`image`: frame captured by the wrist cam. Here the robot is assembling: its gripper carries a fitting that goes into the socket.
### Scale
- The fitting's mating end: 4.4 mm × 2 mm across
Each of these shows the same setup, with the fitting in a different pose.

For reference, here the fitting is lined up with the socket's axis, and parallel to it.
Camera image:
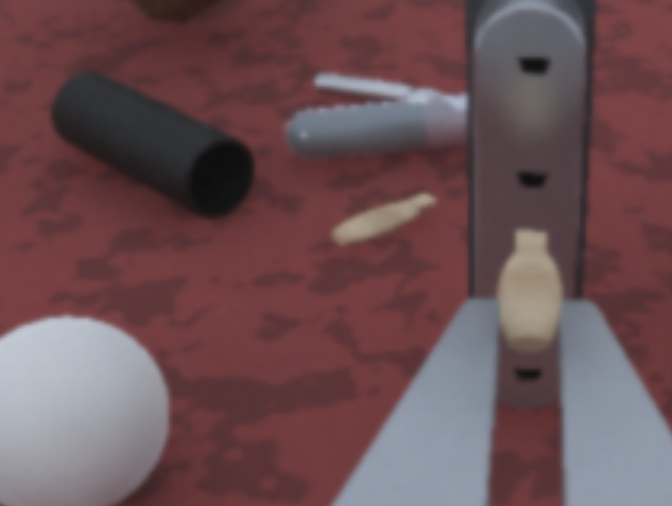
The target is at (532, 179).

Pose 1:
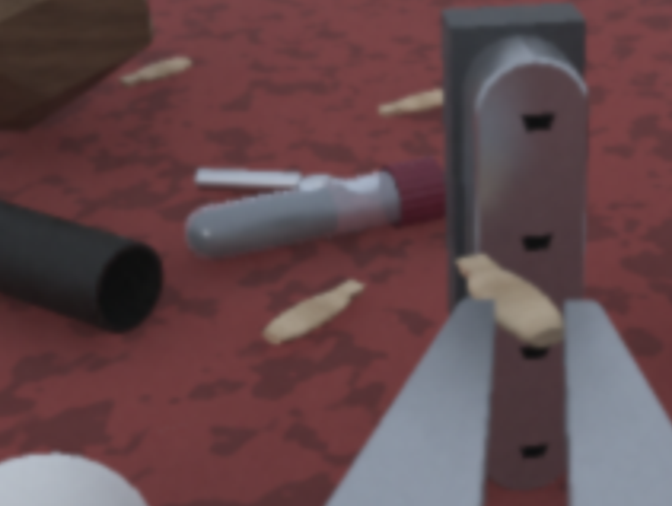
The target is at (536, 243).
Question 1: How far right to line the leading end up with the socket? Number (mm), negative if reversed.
10.1
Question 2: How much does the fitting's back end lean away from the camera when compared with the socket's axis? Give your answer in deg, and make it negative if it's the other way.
0.0
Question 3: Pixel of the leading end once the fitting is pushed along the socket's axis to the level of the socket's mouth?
(465, 249)
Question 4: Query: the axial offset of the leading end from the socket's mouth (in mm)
4.5 mm

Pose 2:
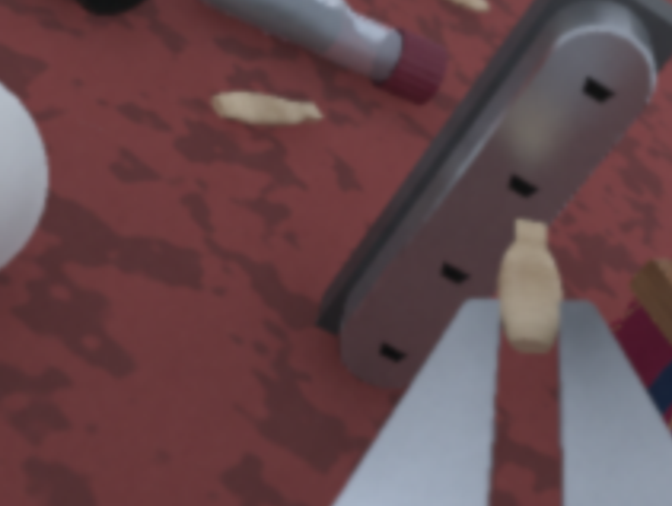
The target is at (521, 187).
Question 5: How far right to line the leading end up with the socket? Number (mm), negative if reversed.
-1.3
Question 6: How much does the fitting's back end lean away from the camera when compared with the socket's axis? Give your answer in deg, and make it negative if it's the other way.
3.4
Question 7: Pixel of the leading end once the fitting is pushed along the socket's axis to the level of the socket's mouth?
(529, 192)
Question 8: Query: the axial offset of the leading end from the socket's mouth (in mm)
9.9 mm

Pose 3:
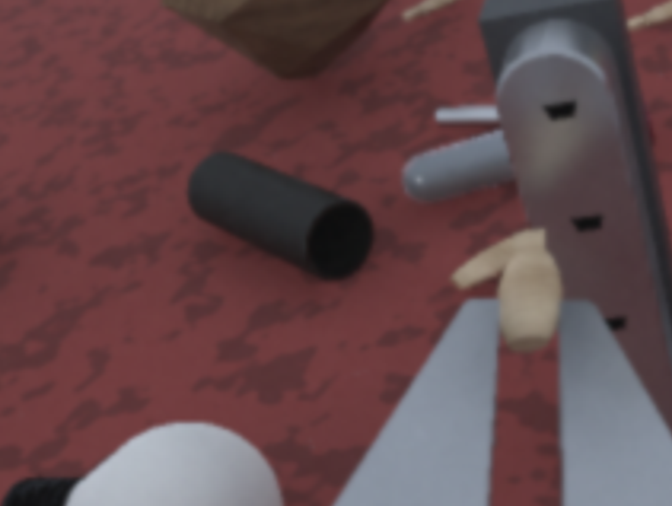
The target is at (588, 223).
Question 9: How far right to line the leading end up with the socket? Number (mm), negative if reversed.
8.0
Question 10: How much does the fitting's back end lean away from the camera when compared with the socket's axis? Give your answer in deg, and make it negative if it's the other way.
-3.2
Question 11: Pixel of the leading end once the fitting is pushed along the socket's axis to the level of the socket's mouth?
(535, 210)
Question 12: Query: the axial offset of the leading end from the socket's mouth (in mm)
7.3 mm

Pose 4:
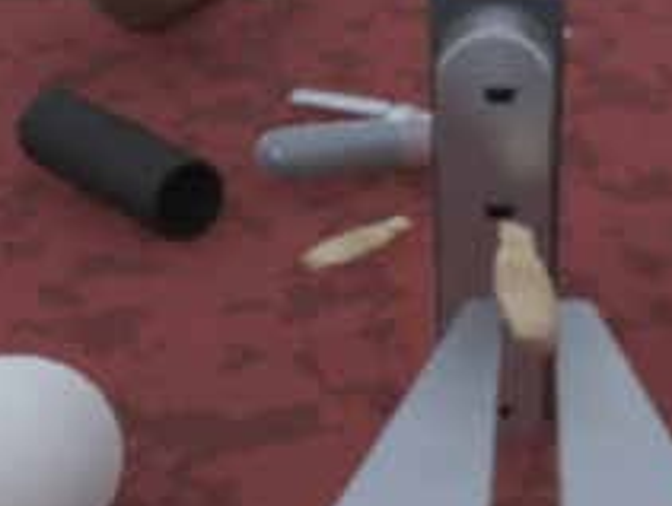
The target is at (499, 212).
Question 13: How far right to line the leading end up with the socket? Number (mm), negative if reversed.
-2.2
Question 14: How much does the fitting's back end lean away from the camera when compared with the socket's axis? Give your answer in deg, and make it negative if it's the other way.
3.2
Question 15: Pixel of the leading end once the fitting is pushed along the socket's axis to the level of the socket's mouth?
(514, 202)
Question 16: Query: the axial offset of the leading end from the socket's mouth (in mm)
8.1 mm

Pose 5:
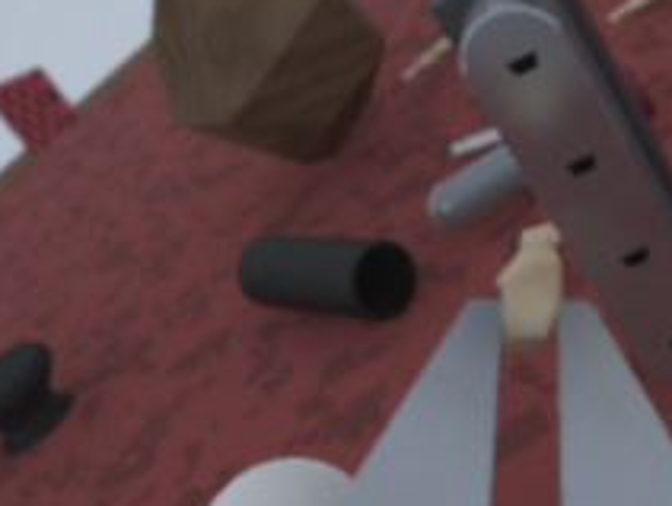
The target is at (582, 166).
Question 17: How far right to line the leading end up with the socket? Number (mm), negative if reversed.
6.7
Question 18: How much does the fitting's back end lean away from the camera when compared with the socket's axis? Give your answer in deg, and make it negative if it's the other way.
2.1
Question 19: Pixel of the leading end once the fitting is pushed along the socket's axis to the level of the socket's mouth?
(540, 174)
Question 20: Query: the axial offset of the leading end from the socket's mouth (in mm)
17.6 mm

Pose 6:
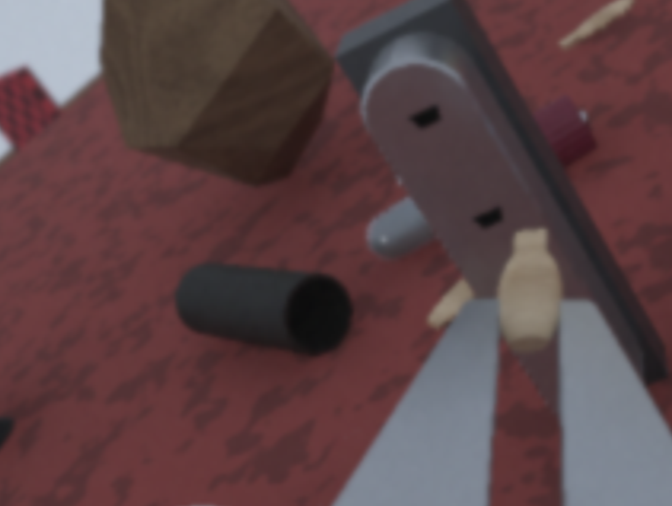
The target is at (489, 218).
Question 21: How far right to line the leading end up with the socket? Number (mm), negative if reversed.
-6.3
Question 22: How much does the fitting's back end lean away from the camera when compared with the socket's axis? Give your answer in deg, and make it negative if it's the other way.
0.4
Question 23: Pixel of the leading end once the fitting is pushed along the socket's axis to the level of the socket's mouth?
(532, 200)
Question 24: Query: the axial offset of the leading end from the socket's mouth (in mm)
10.6 mm

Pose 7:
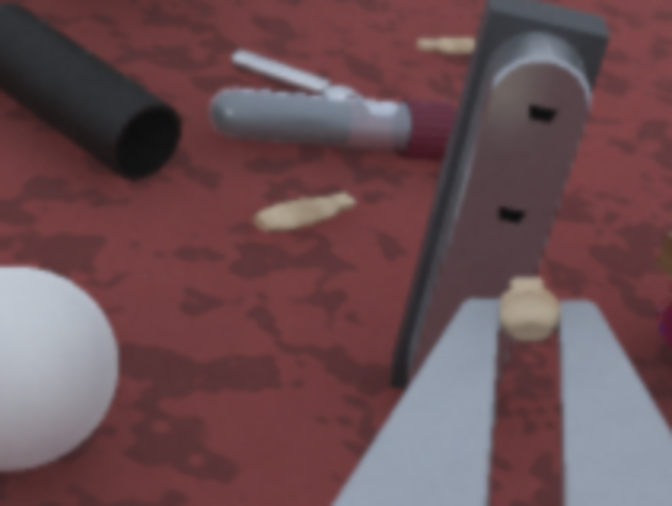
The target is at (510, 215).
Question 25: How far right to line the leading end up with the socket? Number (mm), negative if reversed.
-1.4
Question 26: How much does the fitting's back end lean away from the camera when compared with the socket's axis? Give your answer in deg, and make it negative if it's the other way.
-21.2
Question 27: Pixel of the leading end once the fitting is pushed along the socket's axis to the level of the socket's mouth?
(517, 194)
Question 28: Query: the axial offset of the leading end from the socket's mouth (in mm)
27.0 mm
